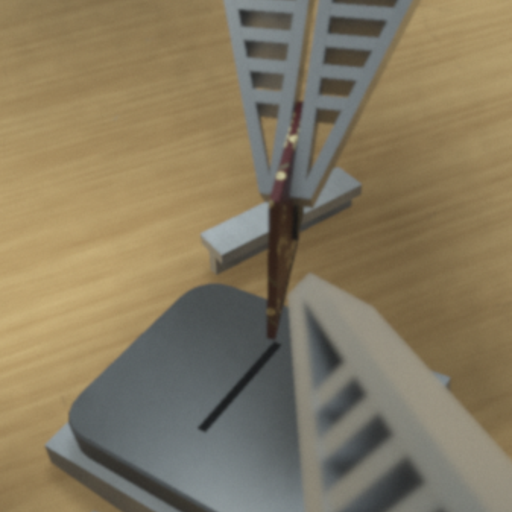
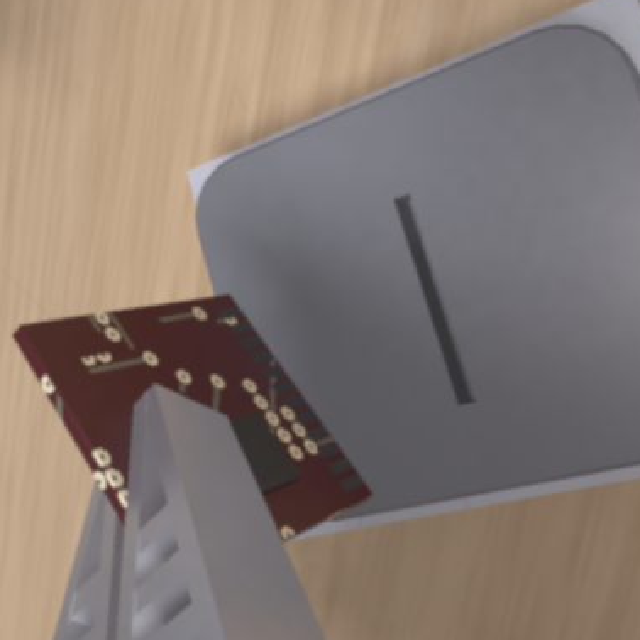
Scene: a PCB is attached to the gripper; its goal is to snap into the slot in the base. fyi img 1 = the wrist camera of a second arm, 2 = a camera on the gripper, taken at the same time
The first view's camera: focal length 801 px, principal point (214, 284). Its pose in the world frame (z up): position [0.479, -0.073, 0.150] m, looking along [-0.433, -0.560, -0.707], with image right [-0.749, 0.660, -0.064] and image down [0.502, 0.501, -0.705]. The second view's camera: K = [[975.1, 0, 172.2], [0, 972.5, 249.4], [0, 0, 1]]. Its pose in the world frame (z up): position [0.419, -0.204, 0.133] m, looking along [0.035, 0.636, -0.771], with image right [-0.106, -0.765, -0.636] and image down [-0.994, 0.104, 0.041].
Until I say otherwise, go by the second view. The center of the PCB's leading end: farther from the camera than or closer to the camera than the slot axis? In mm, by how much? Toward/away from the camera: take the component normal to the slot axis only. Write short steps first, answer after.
The second view: leading end at (294, 393), slot at (433, 298)
The first view: leading end at (284, 285), slot at (241, 384)
Let g be the gap along the axis, d the offset away from the second view's camera, and s the offset downward in the second view
s ≈ 7.3 mm
In the second view it looks 15.8 mm out along the axis: 0.29 g + 0.95 d - 0.09 s = 15.8
In the first view it looks 15.8 mm out along the axis: 0.68 g - 0.55 d + 0.48 s = 15.8
Solving: g = 25.7 mm, d = 9.5 mm
=> 9.5 mm farther
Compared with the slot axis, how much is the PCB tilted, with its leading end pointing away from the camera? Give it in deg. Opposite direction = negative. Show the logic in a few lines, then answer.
Leading end at (294, 393)
30 mm back along its center line: (94, 452)
If it were straight, that would be at (139, 438)
The difference has a component of 49.8 px farther from the camera
At about 9.79 px/mm, that's 49.8 / 9.79 = 5.1 mm
Its rear end leans asin(5.1 / 30) = 10° that way, so its leading end points closer to the camera
=> -10
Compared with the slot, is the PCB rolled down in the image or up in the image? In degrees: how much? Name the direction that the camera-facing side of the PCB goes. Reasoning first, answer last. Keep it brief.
Across its leading end, its midline runs from (226, 297) to (369, 498)
Matched to the slot, that would run from (260, 274) to (330, 516)
So it's rolled about 24° up in the image
=> 24° up
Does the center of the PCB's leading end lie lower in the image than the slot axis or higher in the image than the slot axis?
lower
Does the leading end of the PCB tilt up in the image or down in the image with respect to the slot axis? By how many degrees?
1° up
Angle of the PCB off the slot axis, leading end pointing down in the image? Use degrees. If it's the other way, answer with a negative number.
-1
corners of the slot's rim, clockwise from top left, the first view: (273, 341), (282, 344), (205, 432), (196, 428)
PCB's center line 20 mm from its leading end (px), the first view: (287, 201)
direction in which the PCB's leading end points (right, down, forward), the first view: [0.04, 0.70, 0.72]
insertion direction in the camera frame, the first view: [0.18, 0.75, 0.63]
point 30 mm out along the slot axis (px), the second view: (343, 309)
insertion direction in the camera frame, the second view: [0.53, 0.00, 0.85]
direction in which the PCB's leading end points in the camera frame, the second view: [0.65, -0.06, 0.75]
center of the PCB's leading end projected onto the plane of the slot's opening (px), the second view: (377, 368)
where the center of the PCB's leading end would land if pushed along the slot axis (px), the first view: (299, 380)
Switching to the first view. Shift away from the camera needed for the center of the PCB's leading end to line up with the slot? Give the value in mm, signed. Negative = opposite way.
1.7
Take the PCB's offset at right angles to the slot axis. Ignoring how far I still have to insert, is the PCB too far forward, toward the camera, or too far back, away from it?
It's too far forward.
